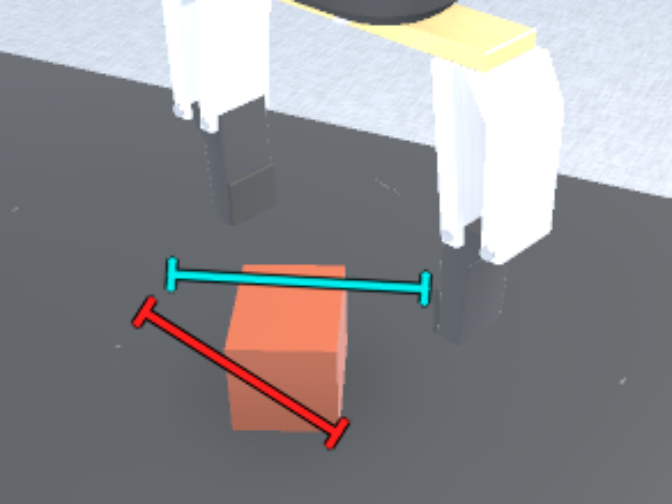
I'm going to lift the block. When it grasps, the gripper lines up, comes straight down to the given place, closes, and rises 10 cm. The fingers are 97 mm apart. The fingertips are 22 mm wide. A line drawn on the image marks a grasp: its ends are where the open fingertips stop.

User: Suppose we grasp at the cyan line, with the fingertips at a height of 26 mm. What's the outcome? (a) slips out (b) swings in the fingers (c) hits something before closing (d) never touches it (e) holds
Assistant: e
